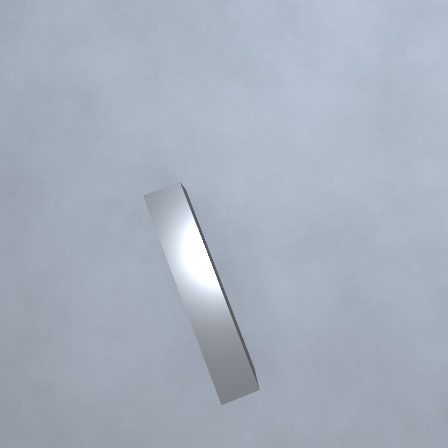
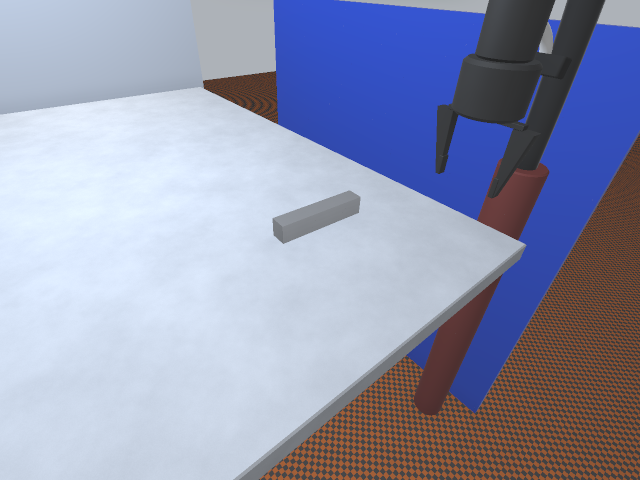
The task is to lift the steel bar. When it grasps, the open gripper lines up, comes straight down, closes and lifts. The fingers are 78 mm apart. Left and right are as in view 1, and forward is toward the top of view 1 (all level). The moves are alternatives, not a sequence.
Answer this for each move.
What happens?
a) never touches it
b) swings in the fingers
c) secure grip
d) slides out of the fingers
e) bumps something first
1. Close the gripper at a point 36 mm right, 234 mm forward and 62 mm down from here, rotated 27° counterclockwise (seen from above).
b
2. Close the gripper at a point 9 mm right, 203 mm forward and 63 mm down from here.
e
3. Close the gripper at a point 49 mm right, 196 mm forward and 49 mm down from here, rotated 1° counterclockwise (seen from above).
c
